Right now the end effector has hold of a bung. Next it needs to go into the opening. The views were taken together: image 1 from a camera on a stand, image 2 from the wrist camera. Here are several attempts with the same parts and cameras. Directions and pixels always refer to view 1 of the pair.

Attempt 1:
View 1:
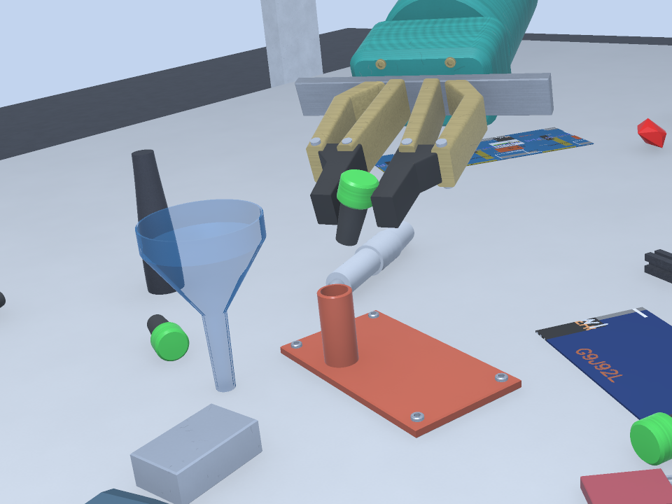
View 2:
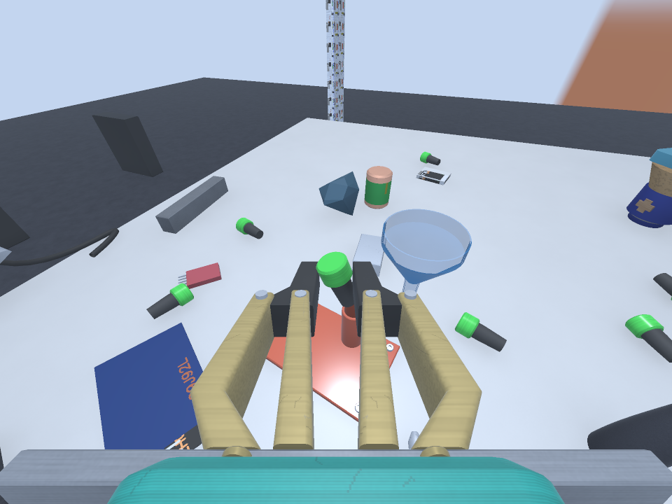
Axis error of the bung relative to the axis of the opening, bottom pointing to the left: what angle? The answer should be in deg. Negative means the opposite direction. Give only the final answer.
16
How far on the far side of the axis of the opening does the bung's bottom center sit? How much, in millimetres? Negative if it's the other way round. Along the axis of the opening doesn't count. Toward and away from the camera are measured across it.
6
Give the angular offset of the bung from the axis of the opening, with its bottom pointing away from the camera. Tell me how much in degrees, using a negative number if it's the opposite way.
10

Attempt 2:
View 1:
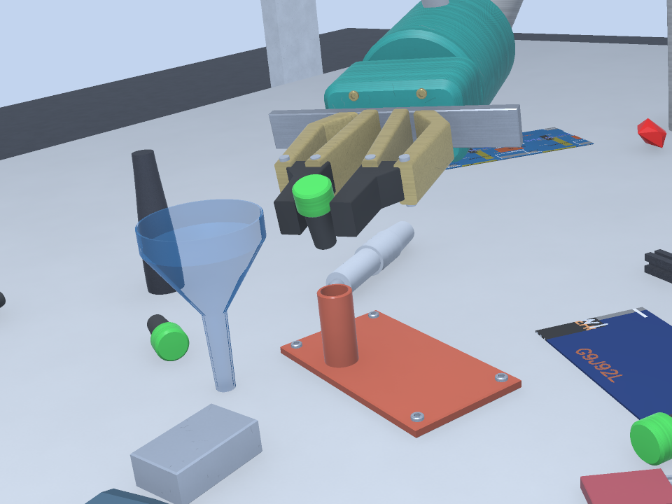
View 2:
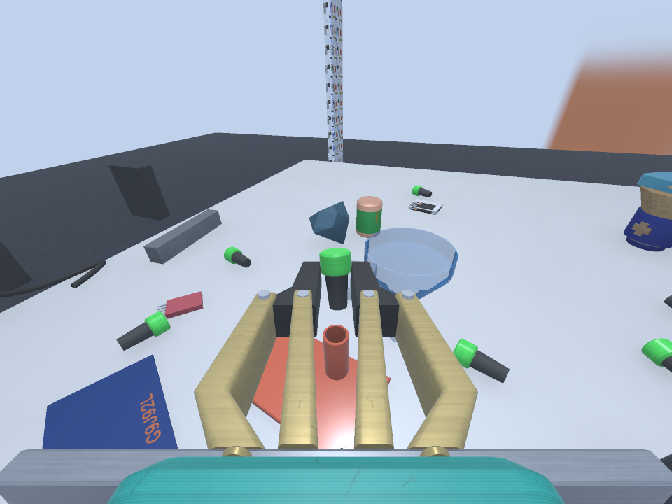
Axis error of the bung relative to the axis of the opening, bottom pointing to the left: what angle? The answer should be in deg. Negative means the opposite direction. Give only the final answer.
-6
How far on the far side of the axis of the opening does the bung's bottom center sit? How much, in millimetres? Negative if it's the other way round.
1
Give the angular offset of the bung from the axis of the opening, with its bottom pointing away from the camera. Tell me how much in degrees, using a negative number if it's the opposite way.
18

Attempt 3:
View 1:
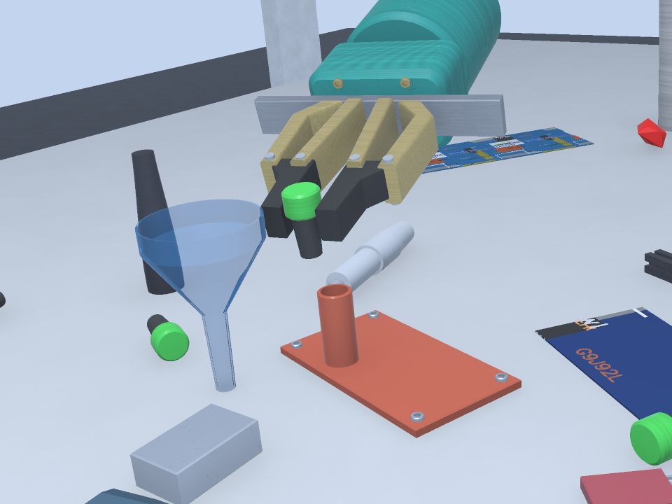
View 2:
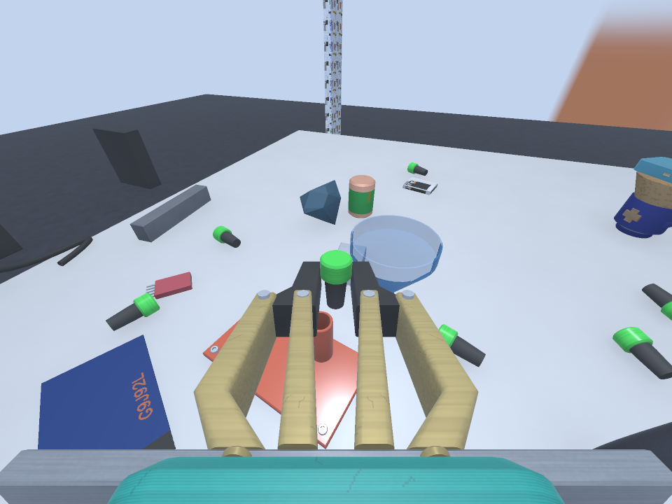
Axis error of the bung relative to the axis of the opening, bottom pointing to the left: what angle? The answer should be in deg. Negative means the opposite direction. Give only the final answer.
-3
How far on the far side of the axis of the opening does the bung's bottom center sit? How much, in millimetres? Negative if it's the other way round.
4
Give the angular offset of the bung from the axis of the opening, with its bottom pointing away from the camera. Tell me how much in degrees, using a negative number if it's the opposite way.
5

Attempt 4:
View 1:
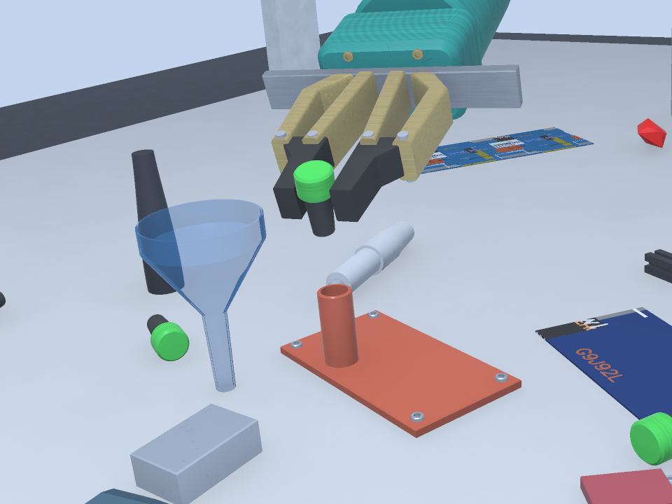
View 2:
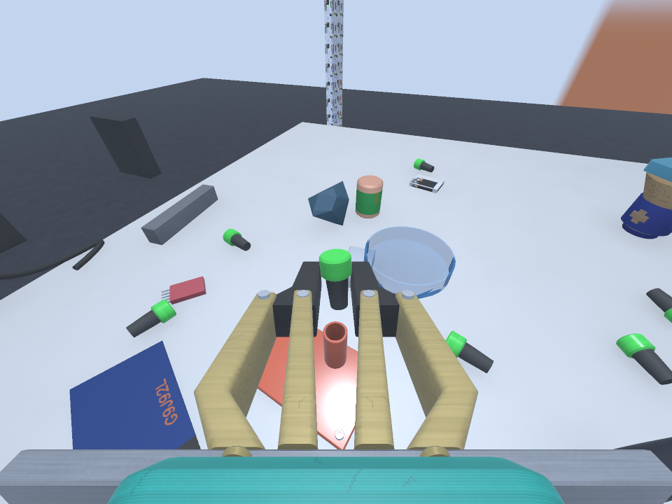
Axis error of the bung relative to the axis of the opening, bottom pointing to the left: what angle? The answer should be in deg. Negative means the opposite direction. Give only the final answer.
-3
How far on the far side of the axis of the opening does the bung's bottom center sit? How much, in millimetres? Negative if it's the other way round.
1
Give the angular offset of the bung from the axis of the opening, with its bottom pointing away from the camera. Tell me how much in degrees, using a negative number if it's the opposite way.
17

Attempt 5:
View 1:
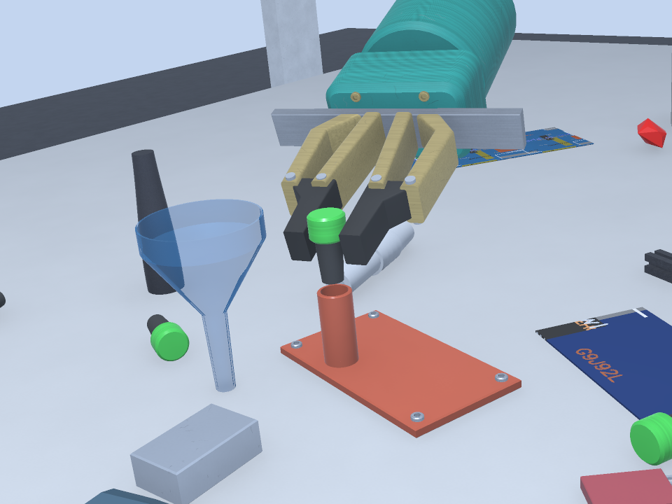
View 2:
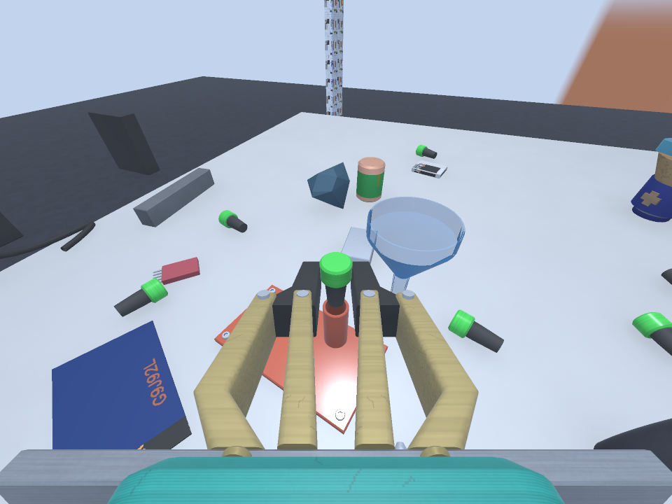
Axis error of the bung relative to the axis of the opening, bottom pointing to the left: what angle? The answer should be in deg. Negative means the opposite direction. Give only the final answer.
0
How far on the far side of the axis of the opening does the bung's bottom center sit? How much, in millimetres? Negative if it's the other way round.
0
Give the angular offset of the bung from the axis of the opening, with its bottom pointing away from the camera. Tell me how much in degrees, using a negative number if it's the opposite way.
0
